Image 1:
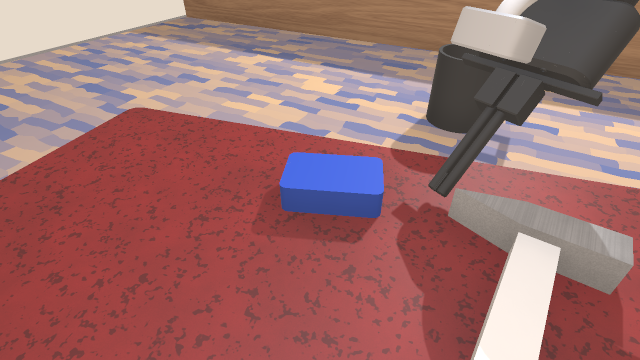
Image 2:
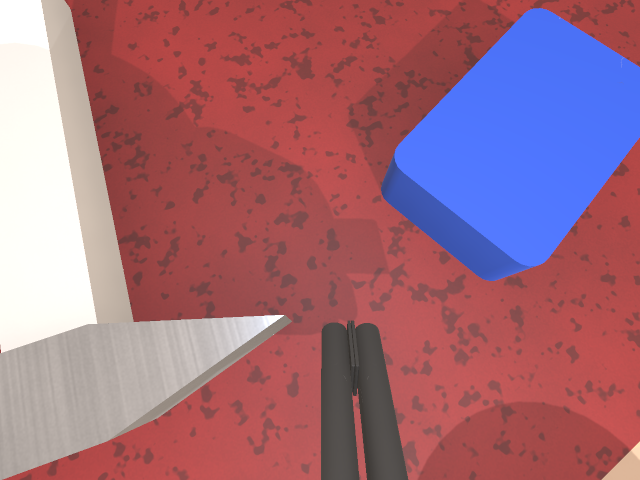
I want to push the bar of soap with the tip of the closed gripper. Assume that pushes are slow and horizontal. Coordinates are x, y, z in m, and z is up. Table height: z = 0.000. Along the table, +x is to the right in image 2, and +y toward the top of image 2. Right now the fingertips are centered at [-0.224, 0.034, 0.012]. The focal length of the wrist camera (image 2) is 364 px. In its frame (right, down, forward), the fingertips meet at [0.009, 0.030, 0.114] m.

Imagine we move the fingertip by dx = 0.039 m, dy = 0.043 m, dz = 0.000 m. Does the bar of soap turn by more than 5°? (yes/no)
no

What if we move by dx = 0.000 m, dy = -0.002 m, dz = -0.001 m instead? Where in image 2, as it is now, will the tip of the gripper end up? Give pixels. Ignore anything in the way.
[349, 340]
